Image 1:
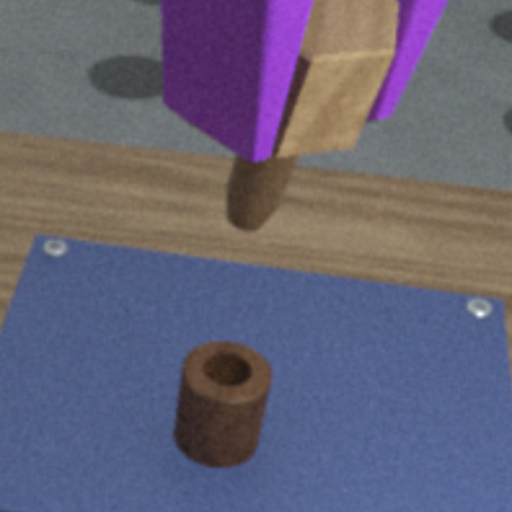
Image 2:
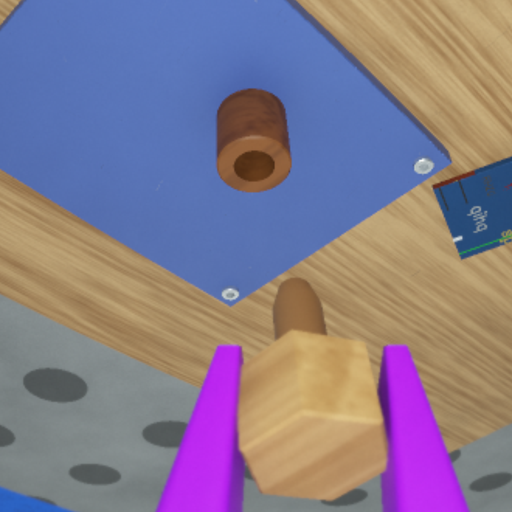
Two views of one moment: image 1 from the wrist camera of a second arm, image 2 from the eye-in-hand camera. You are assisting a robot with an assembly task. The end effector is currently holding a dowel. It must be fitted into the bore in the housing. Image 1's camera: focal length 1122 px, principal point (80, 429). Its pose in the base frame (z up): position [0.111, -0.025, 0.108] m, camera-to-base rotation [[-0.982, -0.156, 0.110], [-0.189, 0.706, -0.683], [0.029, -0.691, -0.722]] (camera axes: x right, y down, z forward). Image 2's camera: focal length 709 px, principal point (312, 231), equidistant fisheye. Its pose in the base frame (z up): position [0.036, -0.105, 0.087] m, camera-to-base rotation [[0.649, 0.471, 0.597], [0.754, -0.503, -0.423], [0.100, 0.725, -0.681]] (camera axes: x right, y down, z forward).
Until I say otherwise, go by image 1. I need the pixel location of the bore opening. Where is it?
(227, 369)
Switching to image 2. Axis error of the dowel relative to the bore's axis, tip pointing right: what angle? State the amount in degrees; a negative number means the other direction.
-0.8
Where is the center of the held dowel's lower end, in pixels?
(294, 290)
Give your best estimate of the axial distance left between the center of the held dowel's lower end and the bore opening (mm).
35 mm
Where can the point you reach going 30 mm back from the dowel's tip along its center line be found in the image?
(314, 430)
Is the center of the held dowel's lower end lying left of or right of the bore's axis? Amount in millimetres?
Right, 5 mm
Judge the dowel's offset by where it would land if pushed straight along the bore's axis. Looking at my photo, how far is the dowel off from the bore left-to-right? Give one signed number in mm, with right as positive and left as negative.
+5 mm
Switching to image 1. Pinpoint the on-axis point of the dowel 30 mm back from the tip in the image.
(307, 43)
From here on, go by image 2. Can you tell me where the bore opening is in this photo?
(254, 166)
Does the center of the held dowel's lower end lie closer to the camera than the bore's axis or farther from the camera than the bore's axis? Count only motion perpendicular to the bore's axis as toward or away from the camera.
Closer
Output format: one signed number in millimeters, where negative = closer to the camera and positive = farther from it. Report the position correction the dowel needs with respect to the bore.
3
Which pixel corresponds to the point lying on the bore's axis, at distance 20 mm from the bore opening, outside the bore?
(258, 237)
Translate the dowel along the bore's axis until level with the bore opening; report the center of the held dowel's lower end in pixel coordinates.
(280, 153)
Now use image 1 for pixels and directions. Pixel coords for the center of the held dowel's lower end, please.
(245, 217)
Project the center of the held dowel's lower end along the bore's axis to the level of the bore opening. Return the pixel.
(216, 392)
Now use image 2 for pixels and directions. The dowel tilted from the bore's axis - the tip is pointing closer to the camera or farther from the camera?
Farther
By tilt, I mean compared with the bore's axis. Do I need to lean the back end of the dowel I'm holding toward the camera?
No.
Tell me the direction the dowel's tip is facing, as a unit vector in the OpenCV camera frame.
[-0.11, -0.58, 0.81]
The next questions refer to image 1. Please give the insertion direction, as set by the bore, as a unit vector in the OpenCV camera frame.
[-0.03, 0.69, 0.72]
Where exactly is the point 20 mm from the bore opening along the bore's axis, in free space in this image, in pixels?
(242, 277)
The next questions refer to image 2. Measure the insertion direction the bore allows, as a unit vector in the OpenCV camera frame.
[-0.10, -0.72, 0.68]
